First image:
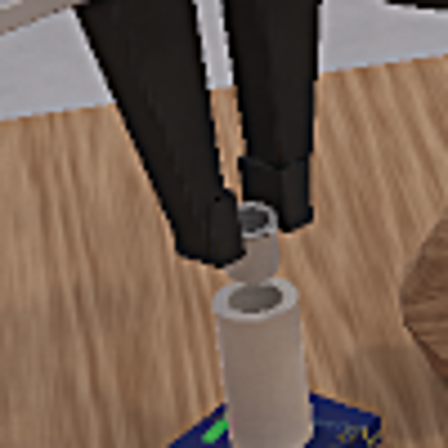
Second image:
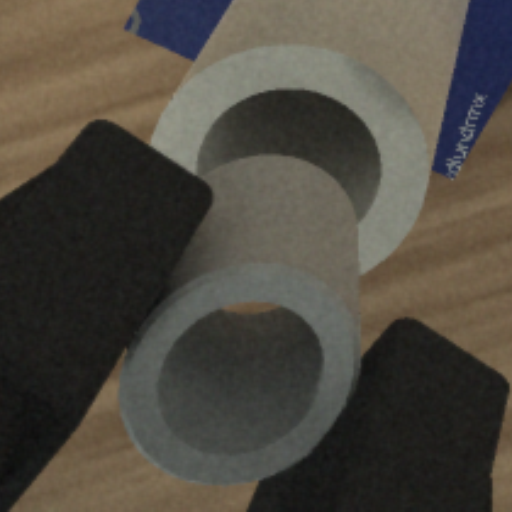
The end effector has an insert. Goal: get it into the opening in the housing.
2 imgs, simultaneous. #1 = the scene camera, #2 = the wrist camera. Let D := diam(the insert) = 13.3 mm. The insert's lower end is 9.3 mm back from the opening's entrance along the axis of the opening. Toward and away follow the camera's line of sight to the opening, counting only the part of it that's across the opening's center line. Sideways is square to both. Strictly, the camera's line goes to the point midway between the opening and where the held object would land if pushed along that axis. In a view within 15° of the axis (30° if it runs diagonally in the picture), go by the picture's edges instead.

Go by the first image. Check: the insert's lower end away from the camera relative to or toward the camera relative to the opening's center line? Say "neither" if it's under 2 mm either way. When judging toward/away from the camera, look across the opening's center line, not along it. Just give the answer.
neither
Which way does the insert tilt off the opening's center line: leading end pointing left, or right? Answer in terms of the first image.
Left
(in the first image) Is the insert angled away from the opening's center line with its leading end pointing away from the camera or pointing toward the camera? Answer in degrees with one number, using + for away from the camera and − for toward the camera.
+12.4
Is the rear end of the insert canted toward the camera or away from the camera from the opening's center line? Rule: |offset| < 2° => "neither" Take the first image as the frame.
Toward
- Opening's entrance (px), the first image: (255, 298)
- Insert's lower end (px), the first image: (251, 265)
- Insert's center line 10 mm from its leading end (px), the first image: (250, 234)
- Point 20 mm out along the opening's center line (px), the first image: (247, 227)
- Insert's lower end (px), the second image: (258, 249)
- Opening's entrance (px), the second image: (289, 171)
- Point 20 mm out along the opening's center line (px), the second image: (211, 361)
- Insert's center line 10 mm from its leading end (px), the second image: (248, 330)
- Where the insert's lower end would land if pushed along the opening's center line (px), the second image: (290, 171)
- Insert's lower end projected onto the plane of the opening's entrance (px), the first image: (255, 298)
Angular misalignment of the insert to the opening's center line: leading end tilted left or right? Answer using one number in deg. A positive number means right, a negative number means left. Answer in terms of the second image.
-7.6
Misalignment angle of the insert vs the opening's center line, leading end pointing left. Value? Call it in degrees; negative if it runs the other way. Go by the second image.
+7.6
